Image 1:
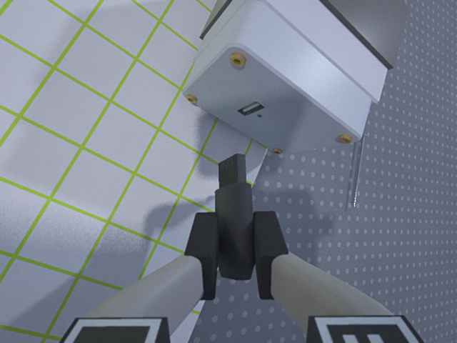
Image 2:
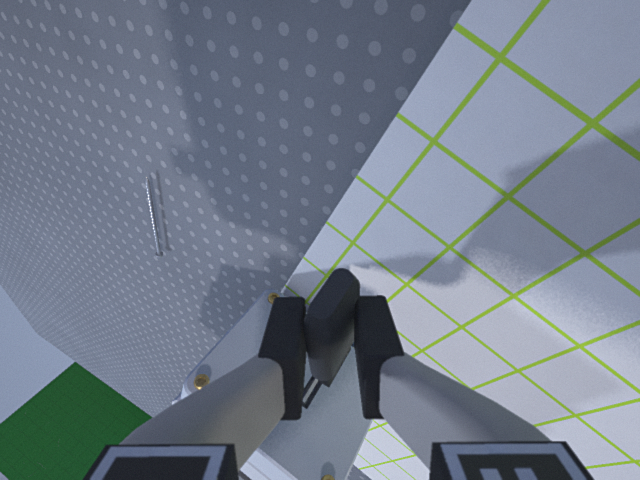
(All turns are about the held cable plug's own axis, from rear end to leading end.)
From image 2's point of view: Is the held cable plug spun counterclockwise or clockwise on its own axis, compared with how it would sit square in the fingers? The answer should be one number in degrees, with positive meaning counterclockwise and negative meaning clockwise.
-31
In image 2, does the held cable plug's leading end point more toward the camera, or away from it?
away
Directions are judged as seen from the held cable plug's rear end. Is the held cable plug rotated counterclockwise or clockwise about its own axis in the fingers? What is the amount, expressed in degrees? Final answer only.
clockwise, 31°
